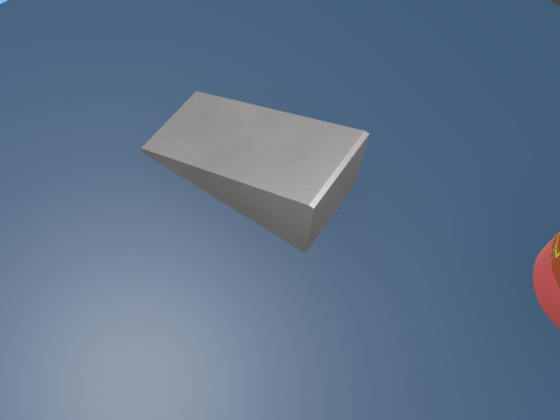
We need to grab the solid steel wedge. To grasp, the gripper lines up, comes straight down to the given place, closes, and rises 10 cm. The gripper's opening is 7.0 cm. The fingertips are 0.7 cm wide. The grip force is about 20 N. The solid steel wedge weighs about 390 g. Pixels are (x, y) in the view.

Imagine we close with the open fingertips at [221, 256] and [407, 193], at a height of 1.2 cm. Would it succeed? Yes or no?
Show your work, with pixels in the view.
Way in: clear.
The fingers overlap it by 2.0 cm from their tips.
They meet a corner or a slope.
That's too steep for friction to hold.
Answer: No
